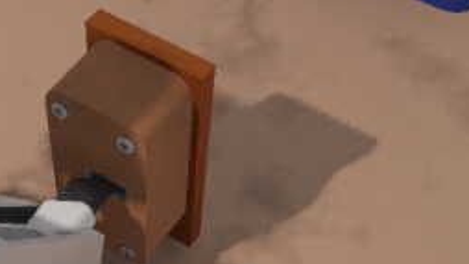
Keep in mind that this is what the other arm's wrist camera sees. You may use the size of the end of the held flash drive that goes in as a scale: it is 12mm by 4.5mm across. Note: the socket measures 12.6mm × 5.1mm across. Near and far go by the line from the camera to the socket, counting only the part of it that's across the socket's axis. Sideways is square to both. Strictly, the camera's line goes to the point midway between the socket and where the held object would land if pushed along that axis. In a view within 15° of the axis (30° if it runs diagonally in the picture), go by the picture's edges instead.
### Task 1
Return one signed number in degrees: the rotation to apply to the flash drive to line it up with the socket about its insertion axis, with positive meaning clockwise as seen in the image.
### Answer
24.0
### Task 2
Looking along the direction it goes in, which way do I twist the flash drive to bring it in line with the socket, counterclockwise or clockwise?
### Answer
Twist it 24.0° clockwise.
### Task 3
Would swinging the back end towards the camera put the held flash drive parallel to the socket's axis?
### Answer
no
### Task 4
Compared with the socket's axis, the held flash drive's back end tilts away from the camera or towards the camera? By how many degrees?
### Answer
10.2 degrees towards
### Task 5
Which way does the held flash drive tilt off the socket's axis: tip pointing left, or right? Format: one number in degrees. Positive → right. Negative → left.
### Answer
-2.7
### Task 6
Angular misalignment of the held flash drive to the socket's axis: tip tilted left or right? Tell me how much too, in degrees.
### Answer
2.7 degrees left
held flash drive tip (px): [92, 184]
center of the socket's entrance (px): [106, 184]
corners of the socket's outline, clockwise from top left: [87, 168], [125, 189], [126, 201], [88, 180]
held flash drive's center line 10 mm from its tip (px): [74, 207]
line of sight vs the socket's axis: 60.1 degrees
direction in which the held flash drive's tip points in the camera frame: [0.44, -0.71, 0.55]
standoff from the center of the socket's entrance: 0.24 cm
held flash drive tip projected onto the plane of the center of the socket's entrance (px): [97, 178]
